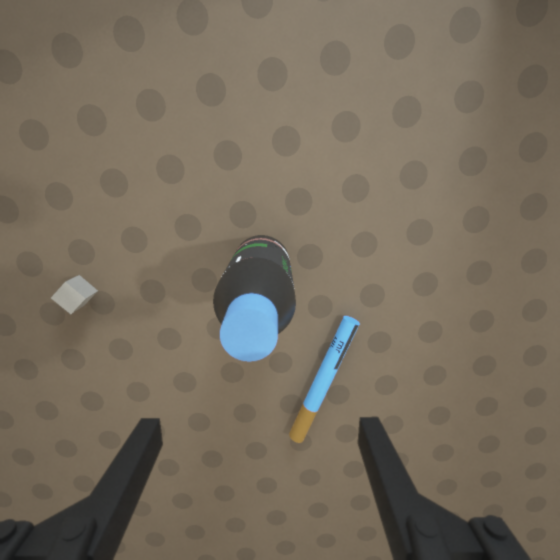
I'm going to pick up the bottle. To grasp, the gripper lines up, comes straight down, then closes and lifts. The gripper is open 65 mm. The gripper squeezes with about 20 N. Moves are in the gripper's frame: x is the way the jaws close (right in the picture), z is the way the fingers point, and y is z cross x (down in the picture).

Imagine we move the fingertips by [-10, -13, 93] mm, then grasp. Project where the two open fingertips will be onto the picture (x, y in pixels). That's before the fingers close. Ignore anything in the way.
[194, 298] and [306, 297]

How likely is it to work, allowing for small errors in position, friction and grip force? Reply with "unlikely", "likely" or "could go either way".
could go either way

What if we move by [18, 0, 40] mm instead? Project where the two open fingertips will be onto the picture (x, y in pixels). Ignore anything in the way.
[232, 366] and [378, 366]

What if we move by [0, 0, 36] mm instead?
[189, 371] and [339, 370]

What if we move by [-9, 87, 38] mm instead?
[185, 520] and [313, 519]

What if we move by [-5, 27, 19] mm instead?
[171, 452] and [331, 450]
